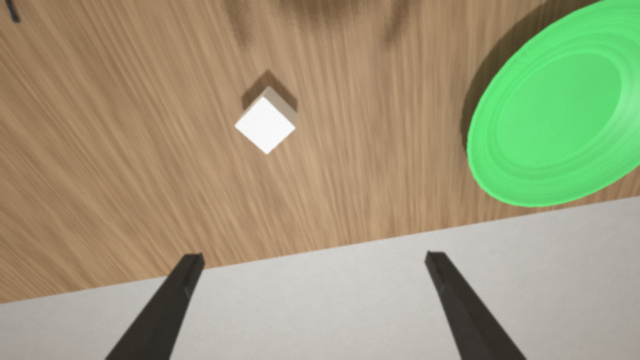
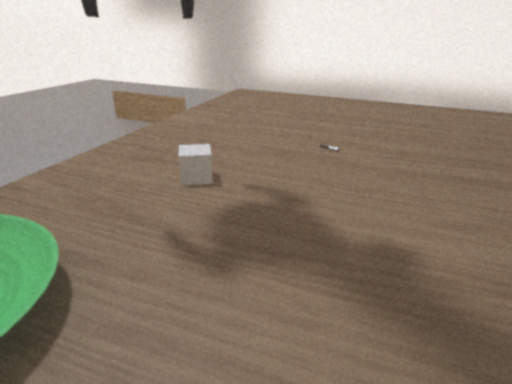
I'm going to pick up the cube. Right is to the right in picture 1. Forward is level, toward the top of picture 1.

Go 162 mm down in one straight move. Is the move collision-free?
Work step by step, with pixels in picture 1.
Path of the gripper's tip: (315, 257) to (314, 123)
Height above the table: 163 mm to 1 mm
After 129 mm, a finger hits the cube at (255, 142).
Answer: No
